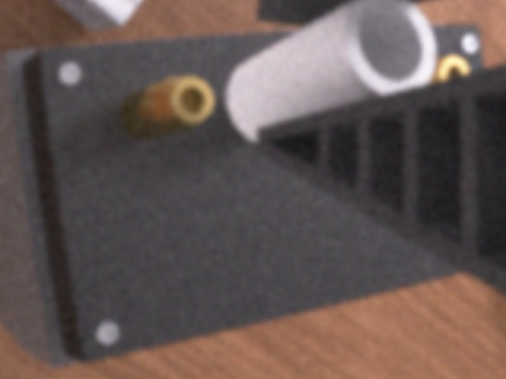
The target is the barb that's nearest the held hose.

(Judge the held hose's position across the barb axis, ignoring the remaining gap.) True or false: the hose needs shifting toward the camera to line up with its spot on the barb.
True
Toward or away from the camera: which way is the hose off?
Away from the camera
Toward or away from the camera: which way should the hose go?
Toward the camera
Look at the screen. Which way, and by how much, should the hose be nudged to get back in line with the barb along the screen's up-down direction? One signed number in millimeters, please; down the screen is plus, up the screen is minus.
-4 mm
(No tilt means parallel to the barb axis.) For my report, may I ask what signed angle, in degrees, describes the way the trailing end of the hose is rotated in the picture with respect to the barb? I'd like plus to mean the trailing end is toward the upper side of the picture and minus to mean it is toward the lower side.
+6°
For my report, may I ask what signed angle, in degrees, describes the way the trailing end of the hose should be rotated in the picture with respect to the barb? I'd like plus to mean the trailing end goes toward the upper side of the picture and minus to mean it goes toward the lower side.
-6°
